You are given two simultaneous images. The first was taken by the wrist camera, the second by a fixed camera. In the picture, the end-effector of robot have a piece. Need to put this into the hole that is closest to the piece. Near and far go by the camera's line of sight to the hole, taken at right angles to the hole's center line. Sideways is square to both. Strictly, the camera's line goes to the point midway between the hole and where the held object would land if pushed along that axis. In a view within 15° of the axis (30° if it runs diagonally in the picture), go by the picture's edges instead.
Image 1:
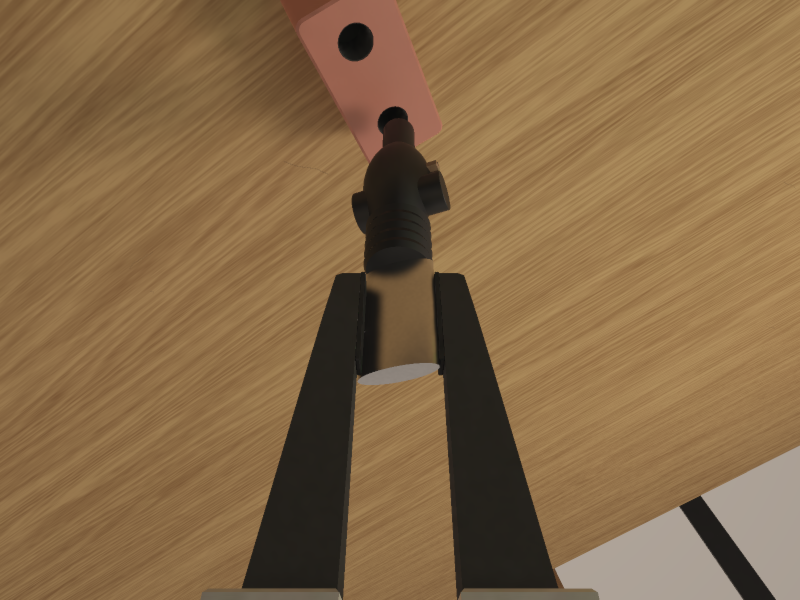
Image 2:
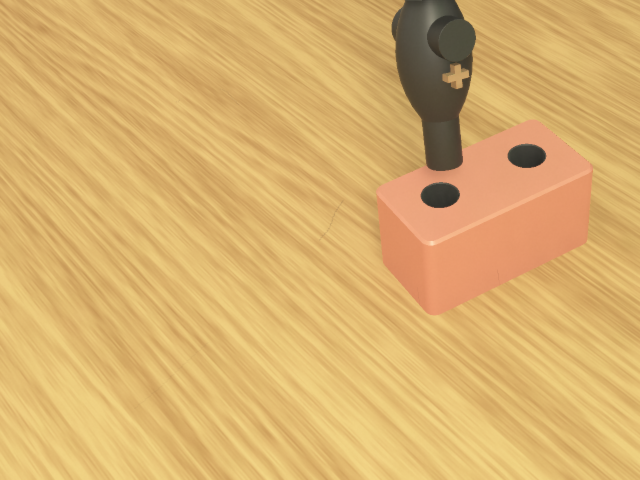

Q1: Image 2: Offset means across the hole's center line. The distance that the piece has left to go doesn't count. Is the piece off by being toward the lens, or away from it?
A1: Away from the lens, 1 mm.

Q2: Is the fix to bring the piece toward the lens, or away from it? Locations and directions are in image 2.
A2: Toward the lens, 1 mm.

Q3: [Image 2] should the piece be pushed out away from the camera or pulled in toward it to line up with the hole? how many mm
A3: pulled in toward the camera, 1 mm

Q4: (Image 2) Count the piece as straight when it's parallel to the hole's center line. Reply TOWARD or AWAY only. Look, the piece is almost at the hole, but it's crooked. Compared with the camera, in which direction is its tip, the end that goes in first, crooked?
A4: TOWARD

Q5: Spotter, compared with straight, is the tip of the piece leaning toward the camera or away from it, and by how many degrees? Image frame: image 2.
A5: Toward the camera, 18°

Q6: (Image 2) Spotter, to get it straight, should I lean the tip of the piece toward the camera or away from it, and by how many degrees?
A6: Away from the camera, 18°

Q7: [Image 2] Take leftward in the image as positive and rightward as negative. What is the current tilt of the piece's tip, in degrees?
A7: -3°

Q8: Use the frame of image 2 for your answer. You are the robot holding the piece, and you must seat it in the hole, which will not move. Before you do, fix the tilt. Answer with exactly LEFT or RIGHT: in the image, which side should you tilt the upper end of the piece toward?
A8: RIGHT

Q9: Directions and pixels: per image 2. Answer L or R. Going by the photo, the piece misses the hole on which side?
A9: R
